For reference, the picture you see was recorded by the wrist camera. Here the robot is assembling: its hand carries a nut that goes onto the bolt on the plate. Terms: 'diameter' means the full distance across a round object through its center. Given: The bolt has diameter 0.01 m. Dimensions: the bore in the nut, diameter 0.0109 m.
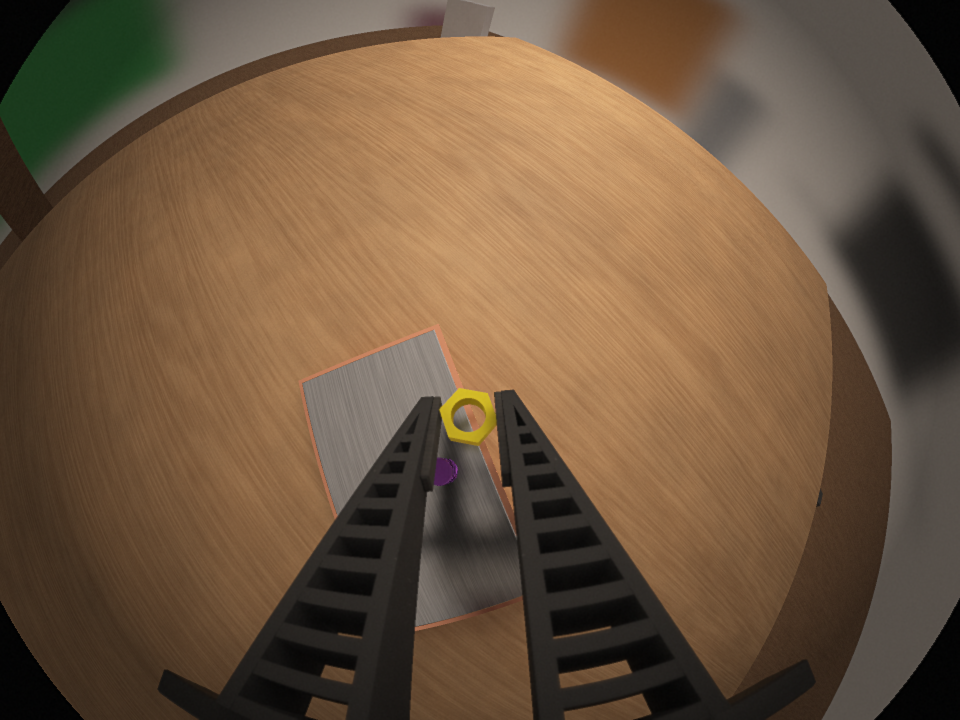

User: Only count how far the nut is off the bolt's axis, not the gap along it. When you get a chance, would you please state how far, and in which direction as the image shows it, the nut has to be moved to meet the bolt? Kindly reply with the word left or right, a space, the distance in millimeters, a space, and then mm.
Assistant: left 10.6 mm
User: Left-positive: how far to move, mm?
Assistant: 10.6 mm
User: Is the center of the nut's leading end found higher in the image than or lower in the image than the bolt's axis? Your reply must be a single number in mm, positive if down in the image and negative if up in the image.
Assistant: -17.4
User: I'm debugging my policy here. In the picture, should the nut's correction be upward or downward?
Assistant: Downward
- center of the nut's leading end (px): (469, 420)
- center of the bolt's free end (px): (438, 471)
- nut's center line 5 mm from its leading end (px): (468, 417)
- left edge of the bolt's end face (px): (424, 471)
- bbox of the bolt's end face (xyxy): [424, 457, 452, 485]
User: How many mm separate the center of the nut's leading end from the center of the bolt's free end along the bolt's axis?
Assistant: Hard to tell from nearly end-on: roughly 0 to 6 mm. A look from the side would help.
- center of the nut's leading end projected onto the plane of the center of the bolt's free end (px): (470, 421)
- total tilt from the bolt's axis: 5°
